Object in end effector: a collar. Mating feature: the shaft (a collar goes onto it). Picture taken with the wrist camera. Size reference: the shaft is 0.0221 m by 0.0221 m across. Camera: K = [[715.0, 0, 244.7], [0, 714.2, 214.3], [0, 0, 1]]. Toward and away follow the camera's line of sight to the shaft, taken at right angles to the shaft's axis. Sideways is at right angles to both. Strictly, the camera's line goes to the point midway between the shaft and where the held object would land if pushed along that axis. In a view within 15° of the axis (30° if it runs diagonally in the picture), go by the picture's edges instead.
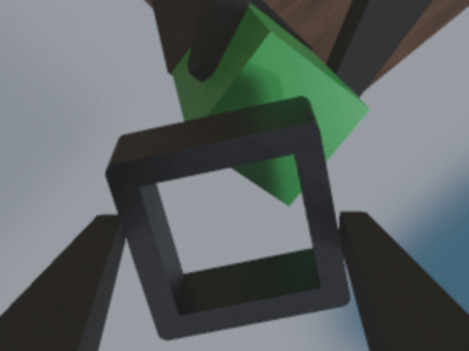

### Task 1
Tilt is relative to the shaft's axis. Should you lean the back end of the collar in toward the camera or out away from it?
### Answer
away

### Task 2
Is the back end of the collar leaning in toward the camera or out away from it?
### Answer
toward

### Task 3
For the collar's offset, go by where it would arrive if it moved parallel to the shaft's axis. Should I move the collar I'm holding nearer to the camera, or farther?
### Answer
I should move it nearer.

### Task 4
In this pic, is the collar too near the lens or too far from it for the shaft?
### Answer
Too far

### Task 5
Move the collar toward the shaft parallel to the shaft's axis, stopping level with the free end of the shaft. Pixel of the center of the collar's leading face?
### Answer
(229, 191)

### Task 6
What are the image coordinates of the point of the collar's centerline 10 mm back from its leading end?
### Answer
(233, 230)

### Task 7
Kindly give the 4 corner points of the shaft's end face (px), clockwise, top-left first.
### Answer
(270, 31), (370, 109), (289, 206), (188, 140)

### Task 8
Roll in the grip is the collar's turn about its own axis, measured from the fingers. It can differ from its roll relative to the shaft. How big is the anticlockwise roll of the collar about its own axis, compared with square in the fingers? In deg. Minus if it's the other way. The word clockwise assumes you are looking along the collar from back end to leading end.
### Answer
12

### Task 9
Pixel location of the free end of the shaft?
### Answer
(280, 124)

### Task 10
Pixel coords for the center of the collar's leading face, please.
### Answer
(233, 202)
